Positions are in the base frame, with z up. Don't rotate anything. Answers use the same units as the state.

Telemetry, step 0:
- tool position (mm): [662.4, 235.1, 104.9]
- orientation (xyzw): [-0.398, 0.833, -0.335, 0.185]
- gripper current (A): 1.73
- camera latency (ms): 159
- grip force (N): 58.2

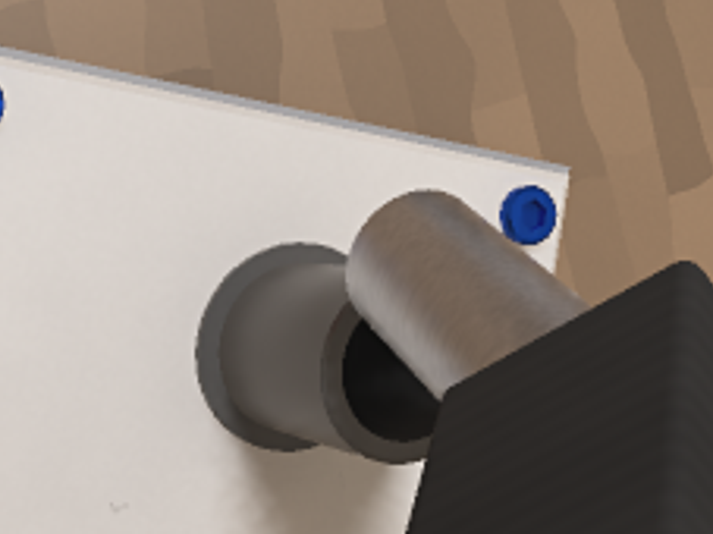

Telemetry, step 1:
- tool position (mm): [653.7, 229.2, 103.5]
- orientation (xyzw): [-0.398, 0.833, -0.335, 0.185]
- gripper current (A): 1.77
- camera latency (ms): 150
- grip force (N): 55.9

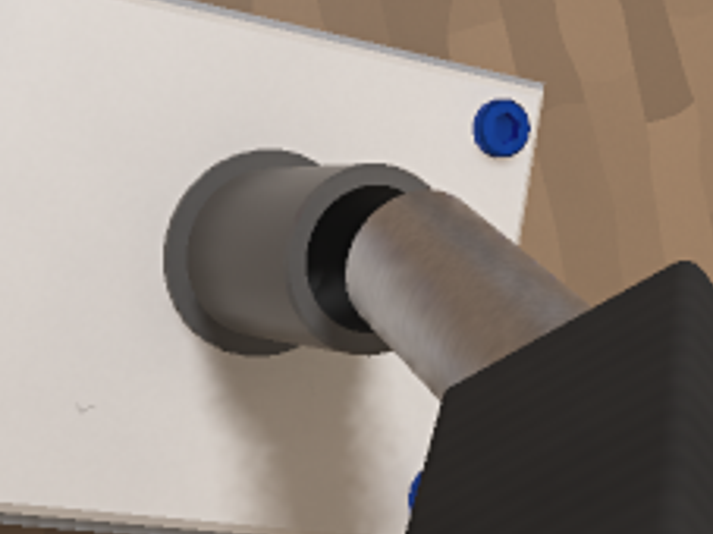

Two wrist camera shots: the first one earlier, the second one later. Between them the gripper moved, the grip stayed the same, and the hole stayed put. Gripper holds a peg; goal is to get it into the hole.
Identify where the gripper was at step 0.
[662.4, 235.1, 104.9]
